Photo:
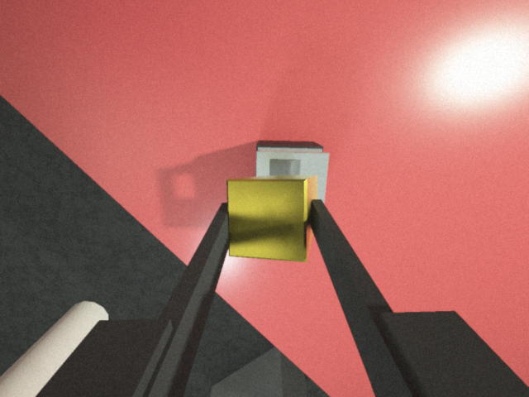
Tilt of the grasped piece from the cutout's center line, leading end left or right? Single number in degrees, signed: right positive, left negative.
+13.6
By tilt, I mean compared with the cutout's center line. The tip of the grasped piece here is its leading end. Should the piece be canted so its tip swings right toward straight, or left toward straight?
Left
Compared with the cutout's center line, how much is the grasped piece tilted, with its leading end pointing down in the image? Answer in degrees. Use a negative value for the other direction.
+11.5
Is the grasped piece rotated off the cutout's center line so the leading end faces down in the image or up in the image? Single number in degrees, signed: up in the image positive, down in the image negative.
-11.5
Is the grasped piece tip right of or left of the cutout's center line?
right
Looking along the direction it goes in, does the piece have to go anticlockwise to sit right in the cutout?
No
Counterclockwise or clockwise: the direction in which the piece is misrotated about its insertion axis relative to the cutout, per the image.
counterclockwise
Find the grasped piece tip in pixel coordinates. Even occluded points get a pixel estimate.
[295, 196]
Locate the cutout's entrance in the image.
[284, 174]
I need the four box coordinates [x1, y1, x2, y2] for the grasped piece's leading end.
[276, 176, 316, 216]
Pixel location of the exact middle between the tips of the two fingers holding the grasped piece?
[271, 213]
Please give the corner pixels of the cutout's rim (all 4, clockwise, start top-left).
[269, 158], [301, 159], [299, 189], [268, 189]
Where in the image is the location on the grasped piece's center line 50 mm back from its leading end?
[286, 203]
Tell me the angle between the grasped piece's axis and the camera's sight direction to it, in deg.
9.3°
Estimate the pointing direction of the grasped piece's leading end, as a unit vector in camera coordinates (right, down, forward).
[0.24, -0.11, 0.97]
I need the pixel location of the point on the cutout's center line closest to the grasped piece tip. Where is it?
[291, 197]
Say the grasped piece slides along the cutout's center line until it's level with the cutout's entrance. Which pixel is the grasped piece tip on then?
[288, 173]
